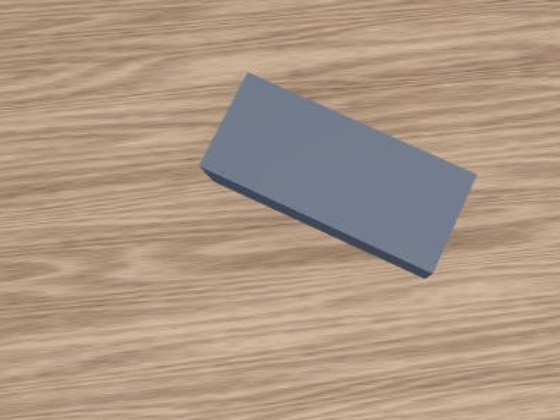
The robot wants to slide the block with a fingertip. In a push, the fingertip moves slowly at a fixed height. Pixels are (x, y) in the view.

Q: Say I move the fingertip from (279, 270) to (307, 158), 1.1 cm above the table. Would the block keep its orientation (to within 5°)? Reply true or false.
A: false

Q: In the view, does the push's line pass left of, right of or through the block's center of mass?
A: Left of it

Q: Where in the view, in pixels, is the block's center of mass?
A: (338, 178)
